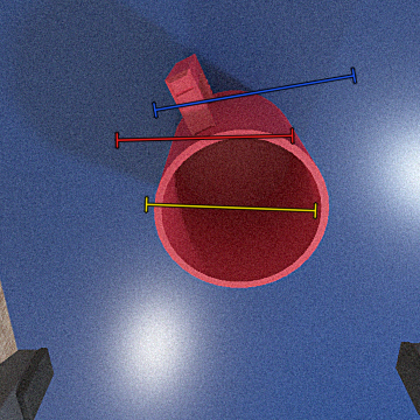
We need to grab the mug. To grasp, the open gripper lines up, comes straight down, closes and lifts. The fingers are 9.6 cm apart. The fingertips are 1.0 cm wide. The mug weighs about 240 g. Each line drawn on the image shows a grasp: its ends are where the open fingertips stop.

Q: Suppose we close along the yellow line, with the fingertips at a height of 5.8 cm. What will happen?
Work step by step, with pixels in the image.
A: Open fingertips: [146, 204] and [315, 210]
Way in: clear.
The fingers overlap it by 3.8 cm from their tips.
Width at the pads: 7.8 cm
Once gripped, the pads press on it about 10° from head-on.
Weight: about 240 g
Center of mass: [232, 166], 1.9 cm horizontally from the middle of where it's gripped
The pads can hold that.
Answer: It's held firmly, and lifts cleanly.
